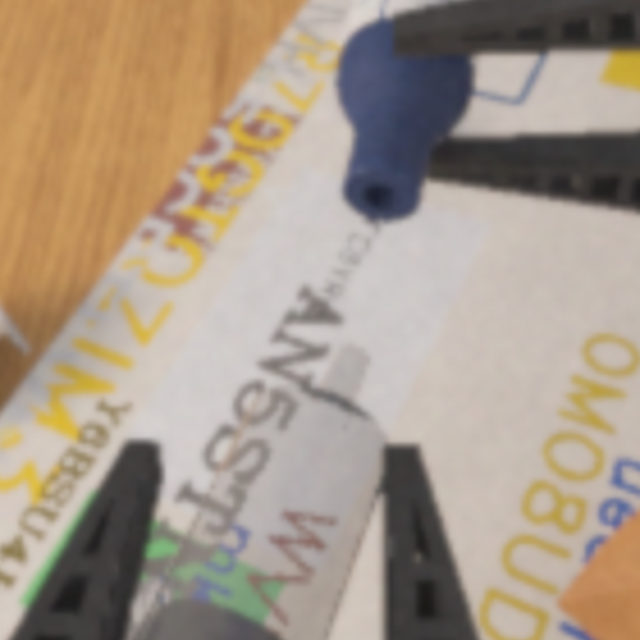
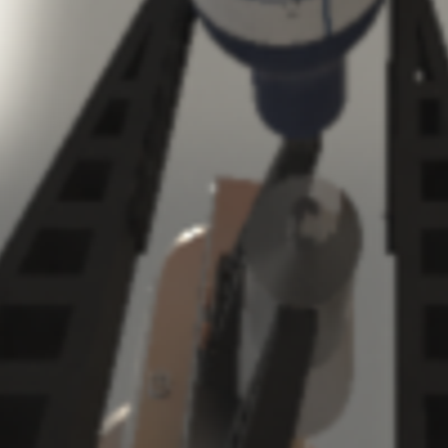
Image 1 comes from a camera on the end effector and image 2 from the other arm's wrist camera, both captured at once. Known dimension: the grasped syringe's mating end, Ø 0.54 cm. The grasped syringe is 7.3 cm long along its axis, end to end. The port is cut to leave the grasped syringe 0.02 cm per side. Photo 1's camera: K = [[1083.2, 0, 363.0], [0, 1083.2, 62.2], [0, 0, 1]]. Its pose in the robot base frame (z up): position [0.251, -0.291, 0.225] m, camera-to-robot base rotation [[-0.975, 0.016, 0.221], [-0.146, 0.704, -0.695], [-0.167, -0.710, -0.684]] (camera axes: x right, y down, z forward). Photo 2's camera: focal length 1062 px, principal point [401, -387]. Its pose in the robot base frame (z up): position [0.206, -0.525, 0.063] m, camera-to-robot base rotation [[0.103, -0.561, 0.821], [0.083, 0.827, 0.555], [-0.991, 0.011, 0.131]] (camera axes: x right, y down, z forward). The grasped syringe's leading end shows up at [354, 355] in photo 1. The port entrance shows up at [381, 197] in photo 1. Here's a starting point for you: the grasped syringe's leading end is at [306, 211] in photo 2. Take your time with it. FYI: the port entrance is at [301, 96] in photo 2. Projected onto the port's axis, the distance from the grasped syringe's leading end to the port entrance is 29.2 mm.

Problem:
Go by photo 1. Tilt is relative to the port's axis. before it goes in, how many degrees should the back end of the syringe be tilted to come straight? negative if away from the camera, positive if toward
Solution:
-3°

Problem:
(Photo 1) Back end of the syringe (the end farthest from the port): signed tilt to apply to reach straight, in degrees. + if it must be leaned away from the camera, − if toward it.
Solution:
3°

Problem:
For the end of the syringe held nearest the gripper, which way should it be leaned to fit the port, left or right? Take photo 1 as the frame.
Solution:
right

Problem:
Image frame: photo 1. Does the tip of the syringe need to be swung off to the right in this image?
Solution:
No.

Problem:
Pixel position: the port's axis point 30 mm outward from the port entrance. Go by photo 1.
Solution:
[347, 362]

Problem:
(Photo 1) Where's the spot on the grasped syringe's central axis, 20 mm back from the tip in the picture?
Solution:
[299, 483]

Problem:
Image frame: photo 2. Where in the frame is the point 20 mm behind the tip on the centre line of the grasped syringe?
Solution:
[302, 252]

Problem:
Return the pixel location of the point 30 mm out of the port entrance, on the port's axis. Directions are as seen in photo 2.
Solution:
[310, 208]

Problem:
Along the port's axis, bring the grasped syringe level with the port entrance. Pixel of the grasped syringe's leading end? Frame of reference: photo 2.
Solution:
[296, 101]

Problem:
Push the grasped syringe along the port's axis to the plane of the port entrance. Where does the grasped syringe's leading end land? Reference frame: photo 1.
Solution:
[385, 194]

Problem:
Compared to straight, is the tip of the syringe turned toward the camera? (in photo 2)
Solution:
Yes

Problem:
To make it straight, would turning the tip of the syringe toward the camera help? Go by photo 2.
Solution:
No
